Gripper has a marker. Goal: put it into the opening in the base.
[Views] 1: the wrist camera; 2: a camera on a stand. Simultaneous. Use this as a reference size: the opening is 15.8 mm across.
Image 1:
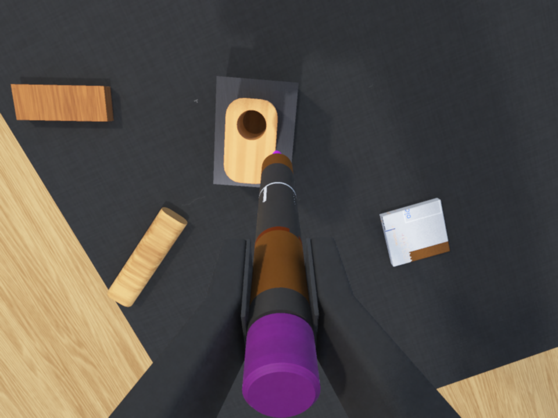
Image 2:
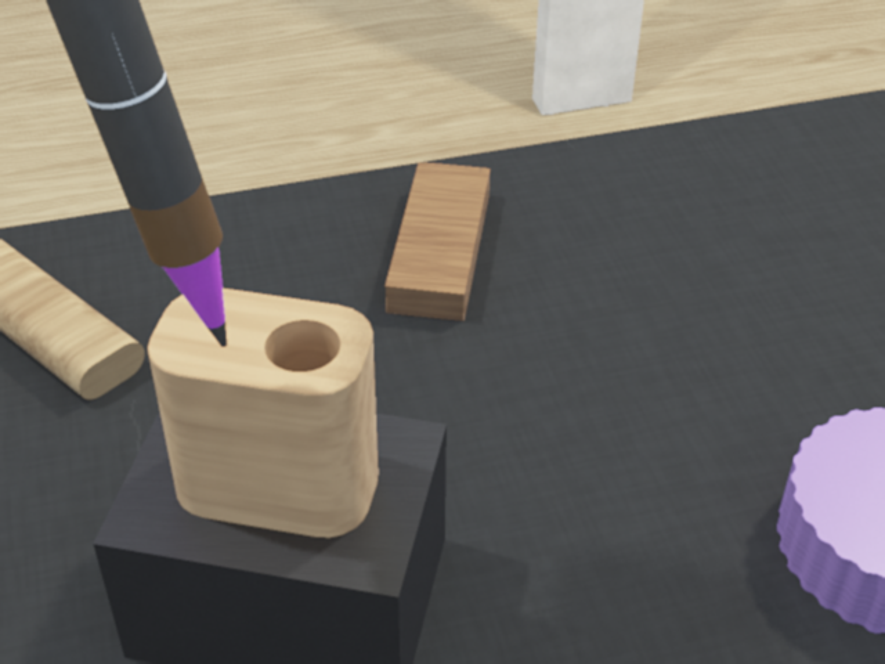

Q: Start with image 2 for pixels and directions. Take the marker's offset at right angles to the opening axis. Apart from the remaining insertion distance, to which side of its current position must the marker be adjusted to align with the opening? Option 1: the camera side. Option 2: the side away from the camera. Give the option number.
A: 2
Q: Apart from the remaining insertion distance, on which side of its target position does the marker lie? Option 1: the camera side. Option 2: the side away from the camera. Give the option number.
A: 1
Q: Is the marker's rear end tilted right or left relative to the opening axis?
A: left
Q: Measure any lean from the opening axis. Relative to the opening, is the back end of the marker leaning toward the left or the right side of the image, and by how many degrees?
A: Toward the left side, 10 degrees
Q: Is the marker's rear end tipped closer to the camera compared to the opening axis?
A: no
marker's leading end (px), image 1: [276, 150]
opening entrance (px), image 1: [251, 125]
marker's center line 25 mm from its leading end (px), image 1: [277, 167]
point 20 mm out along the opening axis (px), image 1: [249, 127]
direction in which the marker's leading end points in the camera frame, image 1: [-0.01, -0.44, 0.90]
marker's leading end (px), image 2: [224, 345]
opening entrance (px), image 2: [302, 345]
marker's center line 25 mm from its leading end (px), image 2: [186, 245]
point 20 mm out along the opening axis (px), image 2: [296, 272]
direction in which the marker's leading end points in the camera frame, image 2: [0.16, 0.74, 0.66]
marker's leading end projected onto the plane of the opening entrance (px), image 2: [229, 384]
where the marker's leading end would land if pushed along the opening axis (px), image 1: [276, 148]
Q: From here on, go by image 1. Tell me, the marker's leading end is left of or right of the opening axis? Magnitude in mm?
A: 13 mm right
